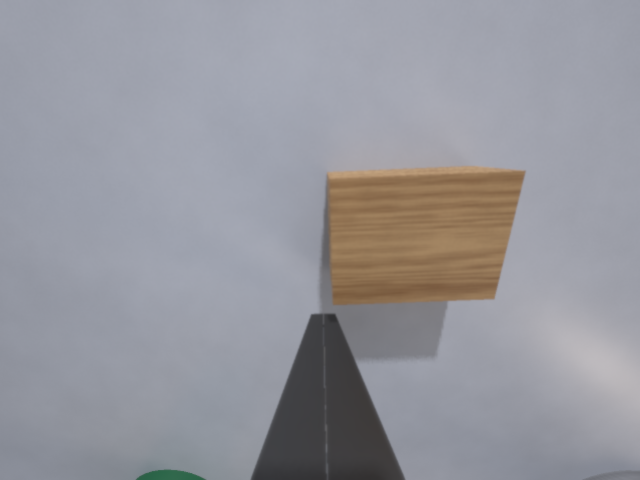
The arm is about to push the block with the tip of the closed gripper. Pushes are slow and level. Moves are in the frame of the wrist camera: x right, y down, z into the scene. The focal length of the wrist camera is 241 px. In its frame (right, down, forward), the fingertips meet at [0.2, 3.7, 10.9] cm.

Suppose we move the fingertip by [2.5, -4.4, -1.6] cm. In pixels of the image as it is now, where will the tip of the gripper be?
[387, 221]

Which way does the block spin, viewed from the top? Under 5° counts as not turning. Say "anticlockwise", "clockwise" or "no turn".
clockwise

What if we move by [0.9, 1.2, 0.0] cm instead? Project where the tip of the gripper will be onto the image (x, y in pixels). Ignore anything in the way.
[342, 346]

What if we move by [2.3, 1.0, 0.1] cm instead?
[373, 343]

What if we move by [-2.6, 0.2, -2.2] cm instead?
[253, 347]

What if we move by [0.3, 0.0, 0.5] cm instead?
[329, 318]
